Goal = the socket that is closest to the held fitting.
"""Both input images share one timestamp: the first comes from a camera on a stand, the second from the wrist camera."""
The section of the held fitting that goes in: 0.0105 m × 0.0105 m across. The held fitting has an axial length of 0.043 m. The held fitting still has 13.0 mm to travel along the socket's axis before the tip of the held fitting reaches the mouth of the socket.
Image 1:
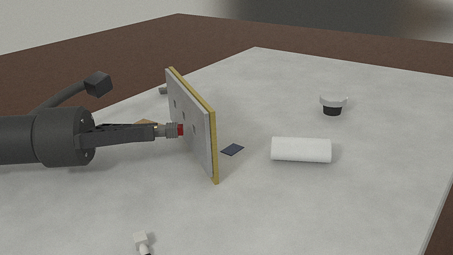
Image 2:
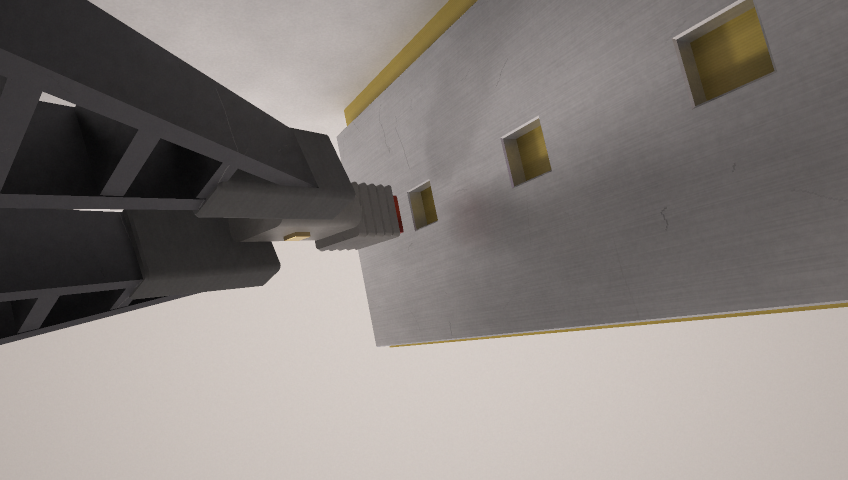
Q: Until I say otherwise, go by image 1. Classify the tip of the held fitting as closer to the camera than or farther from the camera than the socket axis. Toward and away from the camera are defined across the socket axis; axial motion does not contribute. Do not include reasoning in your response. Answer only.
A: closer
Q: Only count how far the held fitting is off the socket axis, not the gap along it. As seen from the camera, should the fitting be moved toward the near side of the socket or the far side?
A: far
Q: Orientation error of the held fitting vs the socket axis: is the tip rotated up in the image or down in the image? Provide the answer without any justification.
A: down
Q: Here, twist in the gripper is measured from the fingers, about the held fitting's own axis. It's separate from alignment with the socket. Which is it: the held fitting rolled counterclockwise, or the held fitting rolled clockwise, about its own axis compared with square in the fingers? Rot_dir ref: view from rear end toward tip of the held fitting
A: clockwise
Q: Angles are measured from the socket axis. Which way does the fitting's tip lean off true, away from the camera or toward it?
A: Toward
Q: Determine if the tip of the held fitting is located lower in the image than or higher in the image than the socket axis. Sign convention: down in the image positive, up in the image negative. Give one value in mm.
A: -3.0
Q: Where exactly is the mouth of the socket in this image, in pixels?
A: (193, 129)
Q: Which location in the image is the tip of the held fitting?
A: (183, 129)
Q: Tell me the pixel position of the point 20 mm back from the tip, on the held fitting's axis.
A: (166, 130)
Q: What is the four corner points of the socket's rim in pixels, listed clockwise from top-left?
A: (192, 123), (195, 127), (195, 136), (192, 132)
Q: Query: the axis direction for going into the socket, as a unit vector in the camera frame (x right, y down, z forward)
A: [0.93, -0.20, 0.32]
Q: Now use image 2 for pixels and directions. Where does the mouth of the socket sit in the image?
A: (421, 205)
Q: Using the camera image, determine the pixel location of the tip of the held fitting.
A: (387, 218)
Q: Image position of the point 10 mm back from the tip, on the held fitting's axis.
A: (362, 218)
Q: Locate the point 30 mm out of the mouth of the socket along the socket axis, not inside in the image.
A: (328, 212)
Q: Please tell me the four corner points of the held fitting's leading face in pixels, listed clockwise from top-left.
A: (371, 206), (397, 196), (403, 231), (377, 239)
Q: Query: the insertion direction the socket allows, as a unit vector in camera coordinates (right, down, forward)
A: [0.82, -0.10, 0.56]
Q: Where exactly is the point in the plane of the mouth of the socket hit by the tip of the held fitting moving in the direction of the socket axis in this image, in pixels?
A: (425, 215)
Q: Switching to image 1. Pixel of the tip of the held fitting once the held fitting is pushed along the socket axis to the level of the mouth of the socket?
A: (193, 127)
